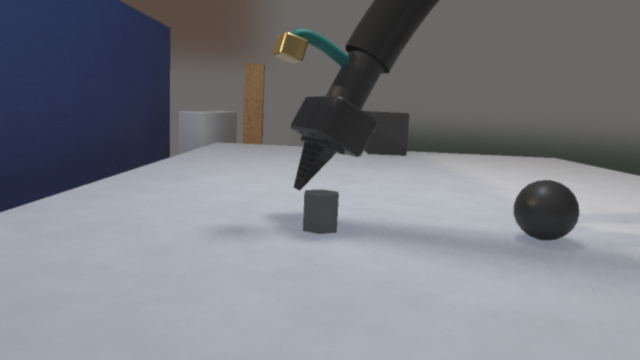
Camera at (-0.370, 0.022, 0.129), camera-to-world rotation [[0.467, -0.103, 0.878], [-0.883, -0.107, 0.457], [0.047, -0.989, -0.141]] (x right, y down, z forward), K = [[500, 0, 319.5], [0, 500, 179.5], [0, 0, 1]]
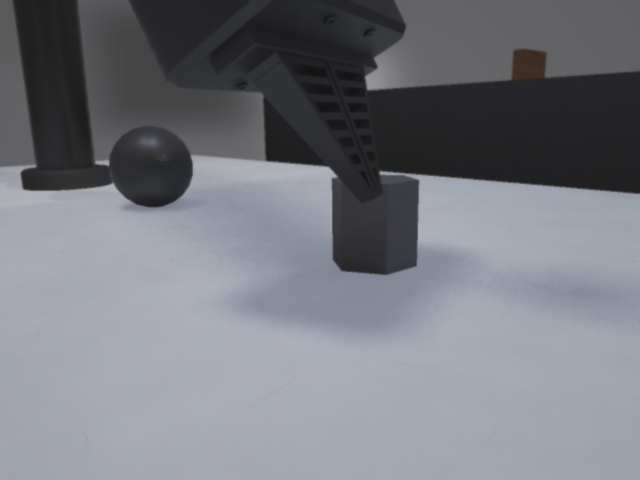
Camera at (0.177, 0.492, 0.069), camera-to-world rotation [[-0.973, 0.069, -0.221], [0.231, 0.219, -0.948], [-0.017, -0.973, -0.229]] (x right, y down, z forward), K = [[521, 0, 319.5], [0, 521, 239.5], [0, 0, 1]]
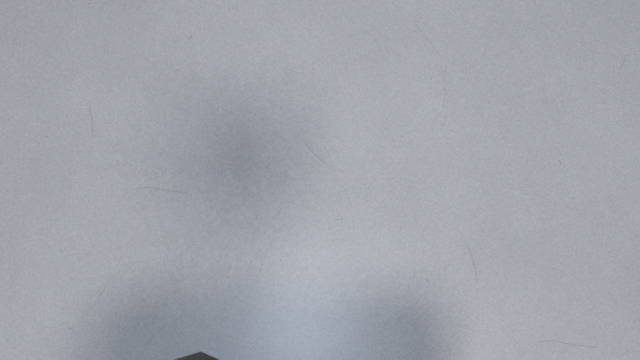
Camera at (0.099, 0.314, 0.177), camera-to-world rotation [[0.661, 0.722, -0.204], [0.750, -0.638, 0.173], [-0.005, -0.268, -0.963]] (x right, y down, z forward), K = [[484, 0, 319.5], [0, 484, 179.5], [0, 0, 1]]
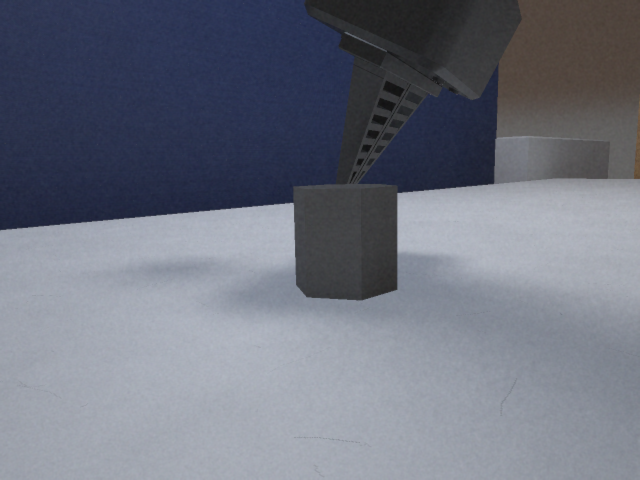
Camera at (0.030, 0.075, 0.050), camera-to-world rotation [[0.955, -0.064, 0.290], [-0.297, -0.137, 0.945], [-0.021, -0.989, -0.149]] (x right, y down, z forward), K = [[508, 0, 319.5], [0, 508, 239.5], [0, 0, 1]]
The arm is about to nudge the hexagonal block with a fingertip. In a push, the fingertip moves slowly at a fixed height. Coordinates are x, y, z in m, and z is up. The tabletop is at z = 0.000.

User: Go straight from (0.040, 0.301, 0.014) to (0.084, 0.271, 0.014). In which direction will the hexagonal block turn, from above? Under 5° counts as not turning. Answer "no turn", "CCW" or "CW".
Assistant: no turn
